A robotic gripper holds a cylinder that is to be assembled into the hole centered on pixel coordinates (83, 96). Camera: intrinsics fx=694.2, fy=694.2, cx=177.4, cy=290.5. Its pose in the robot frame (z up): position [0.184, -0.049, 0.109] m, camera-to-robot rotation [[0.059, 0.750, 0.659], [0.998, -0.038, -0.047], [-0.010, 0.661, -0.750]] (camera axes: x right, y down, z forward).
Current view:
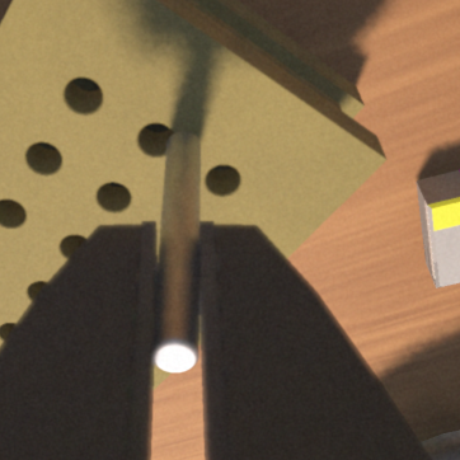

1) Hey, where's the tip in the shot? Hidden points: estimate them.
(183, 144)

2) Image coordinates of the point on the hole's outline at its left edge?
(63, 93)

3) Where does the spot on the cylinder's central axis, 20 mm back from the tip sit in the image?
(180, 235)

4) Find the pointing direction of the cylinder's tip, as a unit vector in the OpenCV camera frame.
[0.03, -0.69, 0.73]

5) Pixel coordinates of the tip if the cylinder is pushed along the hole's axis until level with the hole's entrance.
(183, 143)

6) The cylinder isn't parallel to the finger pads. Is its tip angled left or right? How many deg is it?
2° right

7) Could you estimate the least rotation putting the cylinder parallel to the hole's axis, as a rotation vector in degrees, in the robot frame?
[-1, -2, 0]

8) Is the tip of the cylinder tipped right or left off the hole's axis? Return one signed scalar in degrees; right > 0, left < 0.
1

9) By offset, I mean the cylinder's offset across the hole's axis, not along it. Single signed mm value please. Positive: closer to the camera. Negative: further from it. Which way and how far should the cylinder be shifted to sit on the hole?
5

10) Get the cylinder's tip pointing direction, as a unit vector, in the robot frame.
[-0.03, 0.02, -1.00]

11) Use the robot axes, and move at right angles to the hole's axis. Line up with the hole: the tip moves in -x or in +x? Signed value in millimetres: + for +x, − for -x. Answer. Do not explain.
-8

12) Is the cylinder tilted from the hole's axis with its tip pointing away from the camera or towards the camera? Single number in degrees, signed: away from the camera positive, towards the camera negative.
-2

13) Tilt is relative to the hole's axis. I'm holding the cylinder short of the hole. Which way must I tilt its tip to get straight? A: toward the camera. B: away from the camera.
B
